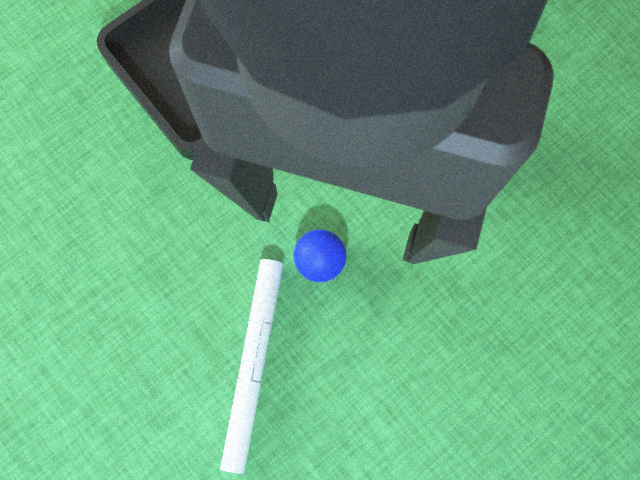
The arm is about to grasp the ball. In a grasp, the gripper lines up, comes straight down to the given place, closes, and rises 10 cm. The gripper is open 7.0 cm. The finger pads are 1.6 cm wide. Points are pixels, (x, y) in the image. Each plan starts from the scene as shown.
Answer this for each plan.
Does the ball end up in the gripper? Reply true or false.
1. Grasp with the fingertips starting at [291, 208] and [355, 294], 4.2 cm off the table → false
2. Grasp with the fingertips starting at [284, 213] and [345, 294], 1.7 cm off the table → true
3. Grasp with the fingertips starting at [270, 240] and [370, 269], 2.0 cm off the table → true
